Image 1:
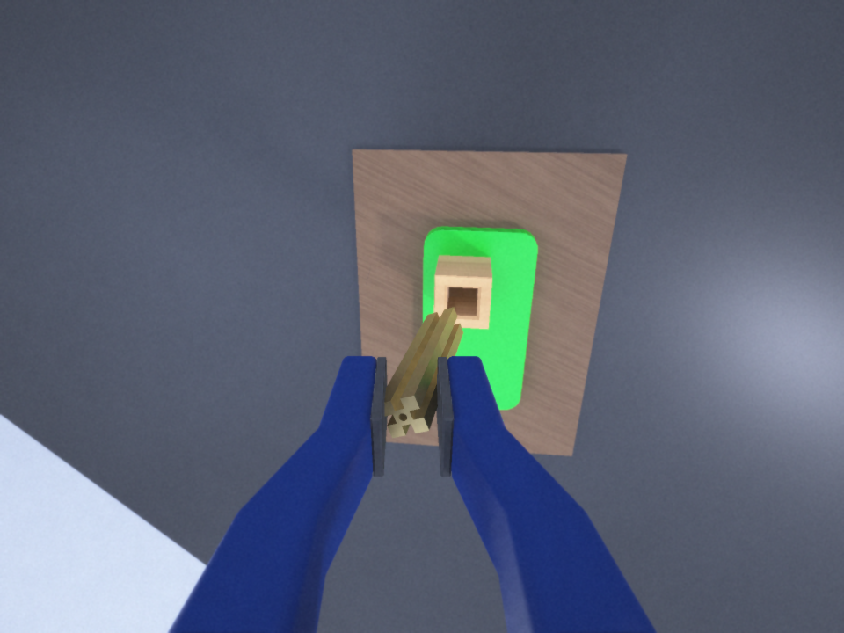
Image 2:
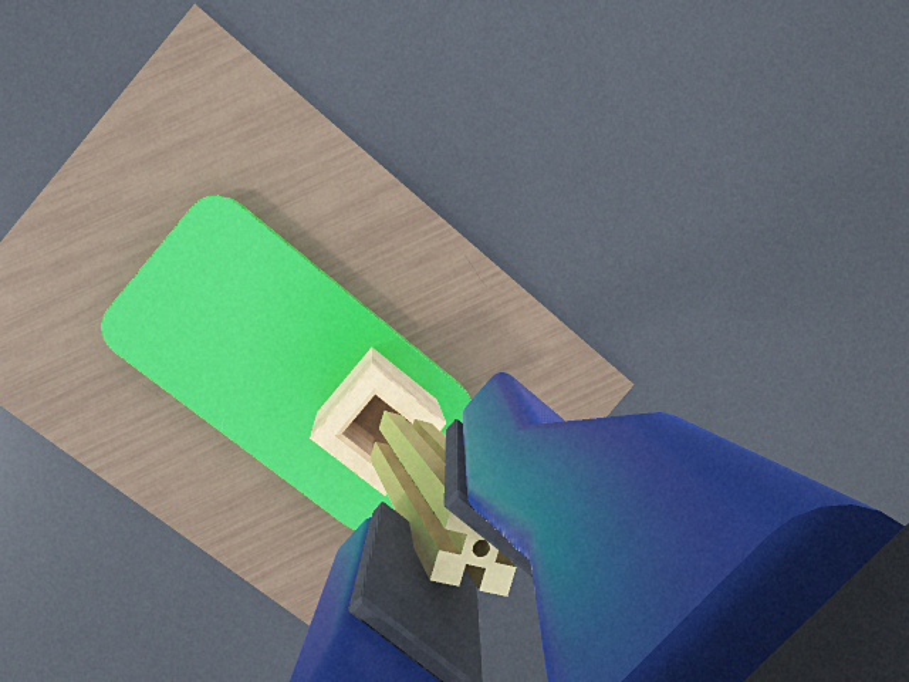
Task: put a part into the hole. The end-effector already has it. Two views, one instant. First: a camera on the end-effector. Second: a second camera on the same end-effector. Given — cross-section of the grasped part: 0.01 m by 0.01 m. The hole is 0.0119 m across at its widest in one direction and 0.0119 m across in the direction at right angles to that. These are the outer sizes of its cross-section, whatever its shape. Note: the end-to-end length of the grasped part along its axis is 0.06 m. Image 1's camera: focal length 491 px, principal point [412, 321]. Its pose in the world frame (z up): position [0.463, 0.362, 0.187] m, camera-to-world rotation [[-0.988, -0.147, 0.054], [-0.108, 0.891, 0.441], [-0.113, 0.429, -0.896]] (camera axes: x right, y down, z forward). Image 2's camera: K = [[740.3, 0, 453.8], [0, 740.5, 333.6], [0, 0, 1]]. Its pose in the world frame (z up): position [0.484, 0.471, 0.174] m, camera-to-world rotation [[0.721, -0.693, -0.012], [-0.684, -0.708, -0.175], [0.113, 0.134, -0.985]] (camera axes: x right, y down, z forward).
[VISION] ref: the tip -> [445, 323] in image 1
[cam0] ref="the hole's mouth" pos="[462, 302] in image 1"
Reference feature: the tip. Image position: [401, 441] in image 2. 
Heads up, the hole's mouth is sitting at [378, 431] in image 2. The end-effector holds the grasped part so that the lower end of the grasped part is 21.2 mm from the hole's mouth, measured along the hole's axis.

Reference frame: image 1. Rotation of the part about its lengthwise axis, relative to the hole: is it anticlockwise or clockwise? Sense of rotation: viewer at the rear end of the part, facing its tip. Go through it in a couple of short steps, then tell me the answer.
Across its tip, its midline runs from [432, 327] to [458, 319]
Matched to the hole, that would run from [431, 322] to [459, 325]
So it's rolled about 23° anticlockwise
So: Anticlockwise
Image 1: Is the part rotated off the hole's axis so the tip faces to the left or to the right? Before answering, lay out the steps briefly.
Tip at [445, 323]
50 mm back along its center line: [412, 395]
If it were straight, that would be at [435, 406]
The difference has a component of 23.6 px to the left
At about 3.84 px/mm, that's 23.6 / 3.84 = 6.1 mm
Its rear end leans asin(6.1 / 50) = 7° that way, so its tip points to the right
So: Right
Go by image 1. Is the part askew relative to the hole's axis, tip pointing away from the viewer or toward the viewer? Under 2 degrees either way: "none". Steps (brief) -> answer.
Tip at [445, 323]
50 mm back along its center line: [412, 395]
If it were straight, that would be at [435, 406]
The difference has a component of 7.4 px toward the viewer
At about 3.18 px/mm, that's 7.4 / 3.18 = 2.3 mm
Its rear end leans asin(2.3 / 50) = 3° that way, so its tip points away from the viewer
So: Away
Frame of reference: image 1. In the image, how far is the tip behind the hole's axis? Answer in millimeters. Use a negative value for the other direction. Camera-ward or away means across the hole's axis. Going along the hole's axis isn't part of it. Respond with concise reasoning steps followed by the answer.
Image 1: tip at [445, 323], hole at [462, 302]
Image 2: tip at [401, 441], hole at [378, 431]
Let g be the gap along the axis, d the offset away from image 1's camera, and s the offset to the right in image 1
s ≈ -5.4 mm
In image 1 it looks 7.6 mm out along the axis: 0.4 g + 0.92 d + 0.03 s = 7.6
In image 2 it looks 2.2 mm out along the axis: 0.26 g - 0.68 d + 0.69 s = 2.2
Solving: g = 21.0 mm, d = -0.7 mm
So: -0.7
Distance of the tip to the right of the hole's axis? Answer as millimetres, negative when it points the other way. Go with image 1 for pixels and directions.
-5.4
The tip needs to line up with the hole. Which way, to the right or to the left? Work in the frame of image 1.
Right
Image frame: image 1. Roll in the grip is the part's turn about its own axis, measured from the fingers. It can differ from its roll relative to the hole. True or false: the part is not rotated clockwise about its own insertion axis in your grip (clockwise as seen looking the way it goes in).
True
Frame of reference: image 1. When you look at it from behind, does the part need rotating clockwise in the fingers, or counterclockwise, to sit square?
clockwise
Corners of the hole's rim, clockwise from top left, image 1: [447, 288], [478, 289], [476, 317], [446, 315]
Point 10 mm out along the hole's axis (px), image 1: [461, 313]
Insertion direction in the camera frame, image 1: [0.11, -0.43, 0.90]
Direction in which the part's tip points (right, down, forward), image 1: [0.23, -0.37, 0.90]
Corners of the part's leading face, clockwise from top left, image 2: [384, 410], [431, 423], [417, 471], [369, 459]
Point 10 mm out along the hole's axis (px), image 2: [379, 443]
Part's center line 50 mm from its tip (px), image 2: [460, 521]
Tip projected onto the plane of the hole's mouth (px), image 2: [397, 415]
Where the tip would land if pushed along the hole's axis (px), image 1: [448, 300]
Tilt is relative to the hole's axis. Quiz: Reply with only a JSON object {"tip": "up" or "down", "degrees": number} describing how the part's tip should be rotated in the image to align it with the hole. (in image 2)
{"tip": "up", "degrees": 3}
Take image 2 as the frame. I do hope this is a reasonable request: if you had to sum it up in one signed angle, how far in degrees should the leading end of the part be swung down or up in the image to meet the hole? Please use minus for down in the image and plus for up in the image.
+3°
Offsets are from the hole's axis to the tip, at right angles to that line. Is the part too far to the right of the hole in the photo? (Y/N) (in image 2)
Y
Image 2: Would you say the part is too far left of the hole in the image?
No
